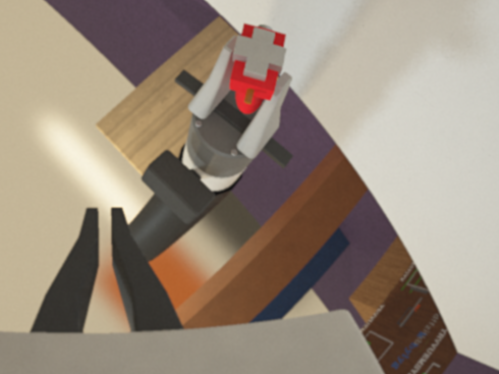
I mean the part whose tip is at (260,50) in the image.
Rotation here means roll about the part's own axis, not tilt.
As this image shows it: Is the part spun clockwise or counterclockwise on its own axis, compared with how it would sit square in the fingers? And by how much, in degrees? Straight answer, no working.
23° counterclockwise
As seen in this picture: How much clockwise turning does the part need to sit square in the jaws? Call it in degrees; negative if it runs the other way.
23
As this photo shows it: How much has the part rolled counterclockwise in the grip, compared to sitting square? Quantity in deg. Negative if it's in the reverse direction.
23
